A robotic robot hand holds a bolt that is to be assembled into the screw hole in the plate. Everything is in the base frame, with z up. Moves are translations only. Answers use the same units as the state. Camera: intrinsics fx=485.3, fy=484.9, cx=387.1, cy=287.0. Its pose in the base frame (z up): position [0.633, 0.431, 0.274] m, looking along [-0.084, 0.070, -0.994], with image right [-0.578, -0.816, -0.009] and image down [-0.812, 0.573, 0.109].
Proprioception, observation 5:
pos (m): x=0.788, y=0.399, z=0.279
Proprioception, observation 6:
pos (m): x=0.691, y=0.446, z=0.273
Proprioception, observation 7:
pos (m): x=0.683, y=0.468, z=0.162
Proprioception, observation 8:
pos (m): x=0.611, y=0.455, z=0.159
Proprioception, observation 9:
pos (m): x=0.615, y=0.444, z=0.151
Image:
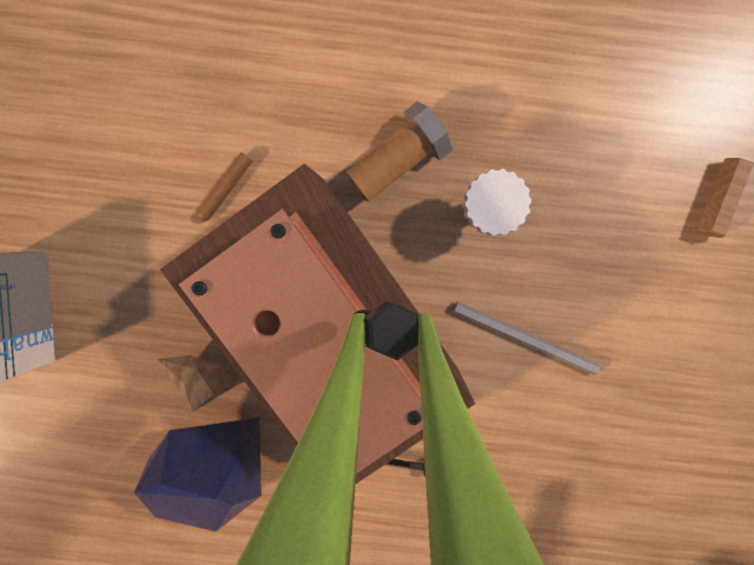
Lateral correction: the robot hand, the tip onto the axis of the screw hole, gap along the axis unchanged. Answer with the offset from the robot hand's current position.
x=0.017, y=0.031, z=0.000
